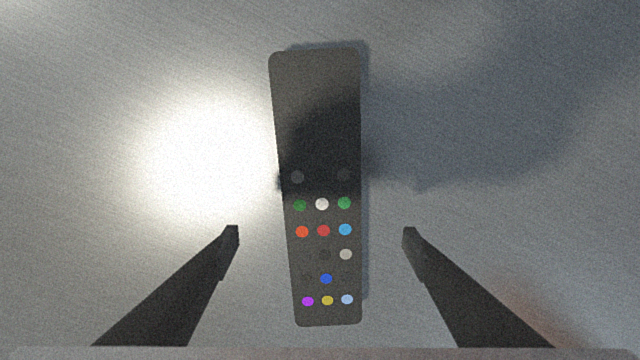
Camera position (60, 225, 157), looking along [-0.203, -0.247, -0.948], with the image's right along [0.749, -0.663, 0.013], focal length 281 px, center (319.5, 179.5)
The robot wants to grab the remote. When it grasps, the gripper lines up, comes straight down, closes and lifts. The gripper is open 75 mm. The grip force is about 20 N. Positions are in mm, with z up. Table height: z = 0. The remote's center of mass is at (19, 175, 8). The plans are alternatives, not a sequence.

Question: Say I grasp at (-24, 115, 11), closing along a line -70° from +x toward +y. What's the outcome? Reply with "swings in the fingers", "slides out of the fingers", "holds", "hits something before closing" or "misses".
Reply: slides out of the fingers

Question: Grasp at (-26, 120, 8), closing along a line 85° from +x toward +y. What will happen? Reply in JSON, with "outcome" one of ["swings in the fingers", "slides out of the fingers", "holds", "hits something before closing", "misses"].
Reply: {"outcome": "hits something before closing"}

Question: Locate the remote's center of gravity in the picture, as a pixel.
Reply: (322, 204)

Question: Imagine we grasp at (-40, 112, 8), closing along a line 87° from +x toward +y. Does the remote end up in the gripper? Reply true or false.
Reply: false

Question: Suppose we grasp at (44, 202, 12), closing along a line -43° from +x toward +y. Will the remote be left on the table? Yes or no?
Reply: No
